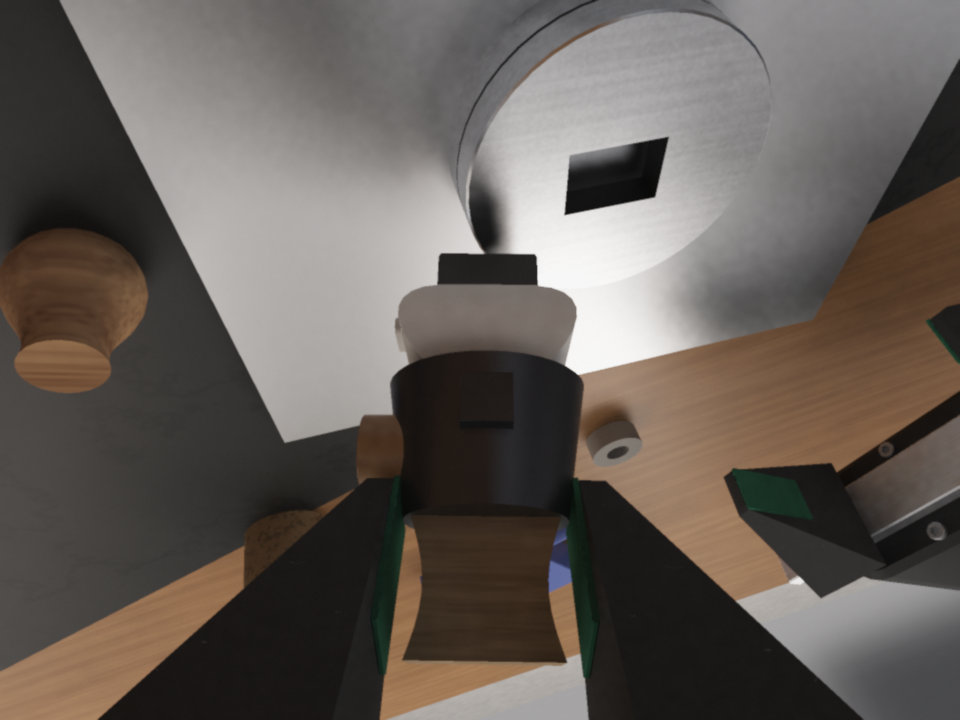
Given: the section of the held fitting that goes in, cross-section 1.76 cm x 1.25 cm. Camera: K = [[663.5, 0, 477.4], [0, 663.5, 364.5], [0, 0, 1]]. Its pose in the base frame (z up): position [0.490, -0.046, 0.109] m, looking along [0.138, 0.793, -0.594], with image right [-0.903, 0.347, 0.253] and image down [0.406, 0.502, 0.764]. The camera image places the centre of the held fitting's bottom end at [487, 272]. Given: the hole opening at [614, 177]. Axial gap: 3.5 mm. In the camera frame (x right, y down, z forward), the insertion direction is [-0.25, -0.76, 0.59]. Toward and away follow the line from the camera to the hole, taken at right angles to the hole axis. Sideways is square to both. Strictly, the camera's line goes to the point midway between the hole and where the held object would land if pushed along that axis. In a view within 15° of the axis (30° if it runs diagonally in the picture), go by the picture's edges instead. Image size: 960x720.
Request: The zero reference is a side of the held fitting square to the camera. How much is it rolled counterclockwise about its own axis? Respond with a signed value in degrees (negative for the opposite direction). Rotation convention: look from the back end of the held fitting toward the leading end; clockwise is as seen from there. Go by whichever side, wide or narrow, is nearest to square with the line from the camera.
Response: 0

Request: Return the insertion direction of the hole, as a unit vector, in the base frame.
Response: [0.00, 0.00, -1.00]

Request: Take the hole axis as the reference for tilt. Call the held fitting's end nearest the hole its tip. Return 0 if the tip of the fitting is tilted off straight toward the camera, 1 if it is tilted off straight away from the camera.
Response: 0

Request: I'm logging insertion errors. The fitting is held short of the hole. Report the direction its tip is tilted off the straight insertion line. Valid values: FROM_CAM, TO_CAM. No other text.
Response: TO_CAM
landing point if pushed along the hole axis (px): [483, 260]

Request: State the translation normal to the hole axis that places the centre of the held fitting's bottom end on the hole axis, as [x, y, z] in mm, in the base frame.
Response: [-27.8, -4.6, 0.0]
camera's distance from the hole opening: 12.6 cm

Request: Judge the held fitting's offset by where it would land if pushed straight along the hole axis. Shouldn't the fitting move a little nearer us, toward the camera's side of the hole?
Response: Yes

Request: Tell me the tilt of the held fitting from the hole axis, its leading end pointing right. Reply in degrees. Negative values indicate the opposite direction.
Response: +18

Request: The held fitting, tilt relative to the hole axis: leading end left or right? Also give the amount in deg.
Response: 18° right

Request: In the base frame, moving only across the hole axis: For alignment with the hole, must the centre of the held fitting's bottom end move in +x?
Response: no

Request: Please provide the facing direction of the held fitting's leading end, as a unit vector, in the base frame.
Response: [-0.31, -0.08, -0.95]
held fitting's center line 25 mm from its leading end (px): [486, 394]
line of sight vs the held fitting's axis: 55°
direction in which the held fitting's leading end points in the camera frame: [0.01, -0.89, 0.45]

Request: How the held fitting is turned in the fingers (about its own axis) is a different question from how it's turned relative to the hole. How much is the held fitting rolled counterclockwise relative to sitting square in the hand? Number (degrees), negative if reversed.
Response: 0
